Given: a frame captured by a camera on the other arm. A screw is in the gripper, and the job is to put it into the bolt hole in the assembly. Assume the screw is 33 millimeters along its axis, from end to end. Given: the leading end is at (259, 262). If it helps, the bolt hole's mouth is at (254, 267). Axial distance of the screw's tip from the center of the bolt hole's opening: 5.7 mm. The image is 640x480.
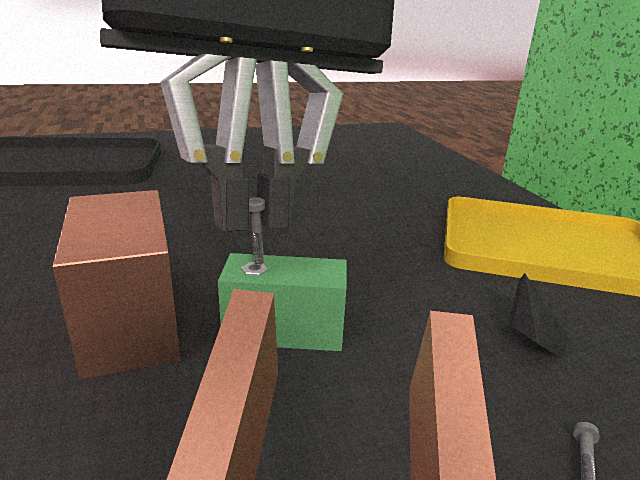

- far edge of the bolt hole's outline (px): (254, 264)
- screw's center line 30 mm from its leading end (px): (254, 205)
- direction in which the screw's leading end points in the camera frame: [0.01, 0.89, 0.45]
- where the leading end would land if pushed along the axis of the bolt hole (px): (259, 272)
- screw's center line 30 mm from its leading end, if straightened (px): (257, 206)
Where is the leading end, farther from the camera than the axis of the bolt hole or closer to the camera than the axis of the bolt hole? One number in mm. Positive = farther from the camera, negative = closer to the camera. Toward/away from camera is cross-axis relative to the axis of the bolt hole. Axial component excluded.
-5.6
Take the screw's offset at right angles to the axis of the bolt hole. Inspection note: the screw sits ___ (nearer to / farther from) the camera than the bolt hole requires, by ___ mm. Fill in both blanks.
Nearer to, 5.6 mm
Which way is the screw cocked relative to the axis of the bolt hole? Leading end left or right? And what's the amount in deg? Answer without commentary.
right, 2.7 degrees
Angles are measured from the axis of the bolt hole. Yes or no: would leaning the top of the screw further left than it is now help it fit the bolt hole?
no
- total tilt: 2.8 degrees
